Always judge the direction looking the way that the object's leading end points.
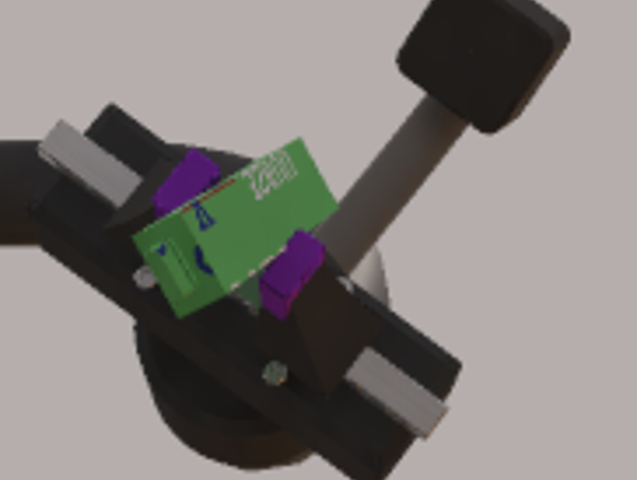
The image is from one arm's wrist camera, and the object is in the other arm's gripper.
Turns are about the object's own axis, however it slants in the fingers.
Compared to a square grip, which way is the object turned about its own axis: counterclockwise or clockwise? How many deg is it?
27° counterclockwise
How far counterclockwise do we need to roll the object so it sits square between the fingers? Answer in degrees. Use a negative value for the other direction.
-27
